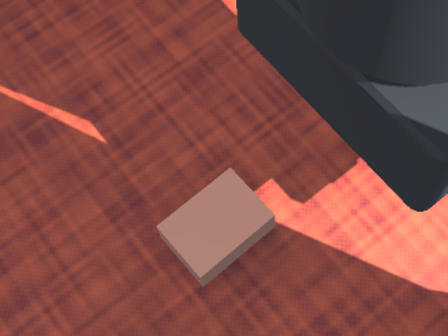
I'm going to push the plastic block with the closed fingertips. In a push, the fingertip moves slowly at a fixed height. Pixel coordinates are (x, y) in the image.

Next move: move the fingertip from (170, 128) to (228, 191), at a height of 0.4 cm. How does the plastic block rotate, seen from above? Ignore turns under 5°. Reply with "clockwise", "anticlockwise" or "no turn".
clockwise
